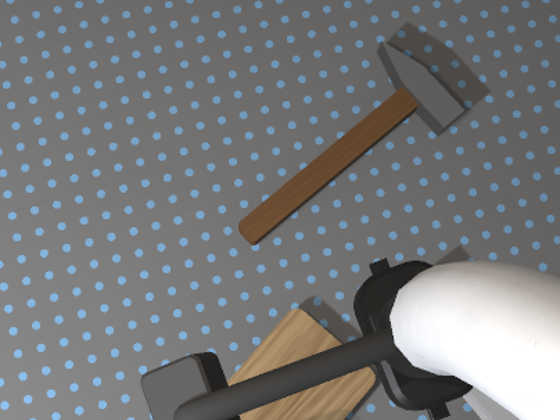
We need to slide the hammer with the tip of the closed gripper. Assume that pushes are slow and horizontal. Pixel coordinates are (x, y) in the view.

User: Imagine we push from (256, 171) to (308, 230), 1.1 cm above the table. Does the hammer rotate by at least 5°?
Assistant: Yes.
